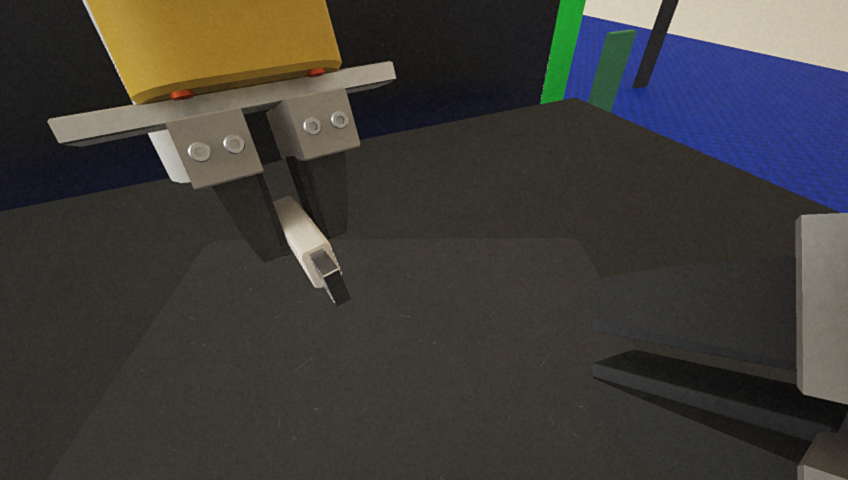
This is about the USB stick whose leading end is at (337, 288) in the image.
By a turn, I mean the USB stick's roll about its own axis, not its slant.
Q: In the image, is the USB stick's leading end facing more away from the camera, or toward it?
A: toward

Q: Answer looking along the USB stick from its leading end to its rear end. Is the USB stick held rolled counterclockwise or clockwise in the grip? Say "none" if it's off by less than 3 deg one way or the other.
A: counterclockwise
